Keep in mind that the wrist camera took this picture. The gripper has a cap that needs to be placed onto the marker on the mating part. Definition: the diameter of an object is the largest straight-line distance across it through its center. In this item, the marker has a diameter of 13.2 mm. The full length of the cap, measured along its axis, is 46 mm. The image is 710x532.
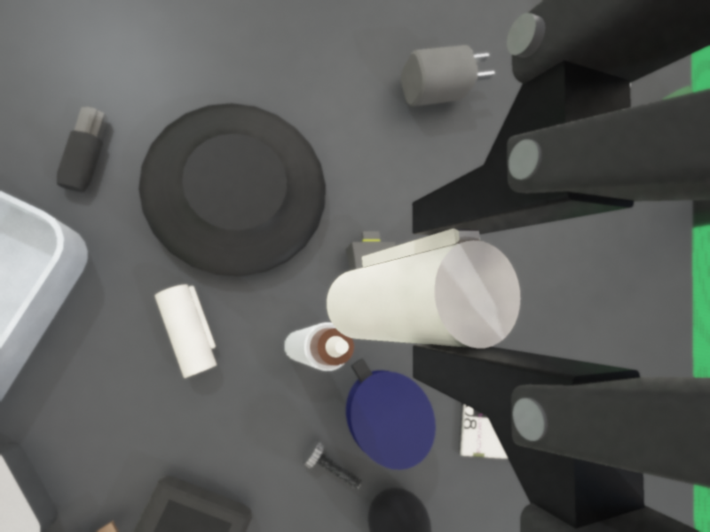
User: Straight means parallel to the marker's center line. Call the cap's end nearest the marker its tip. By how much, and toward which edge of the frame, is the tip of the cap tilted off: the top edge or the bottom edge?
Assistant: 3° toward the top edge

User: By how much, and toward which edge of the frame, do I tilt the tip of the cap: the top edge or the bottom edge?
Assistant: 3° toward the bottom edge

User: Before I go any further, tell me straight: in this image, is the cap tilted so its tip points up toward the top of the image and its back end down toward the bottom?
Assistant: Yes

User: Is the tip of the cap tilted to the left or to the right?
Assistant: The tip is tilted to the left.

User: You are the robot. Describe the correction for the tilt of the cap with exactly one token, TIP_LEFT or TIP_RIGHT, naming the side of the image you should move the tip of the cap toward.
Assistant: TIP_RIGHT

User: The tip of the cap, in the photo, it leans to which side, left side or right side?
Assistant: left

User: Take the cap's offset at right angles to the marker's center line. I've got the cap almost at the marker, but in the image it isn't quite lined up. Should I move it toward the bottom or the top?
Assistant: bottom
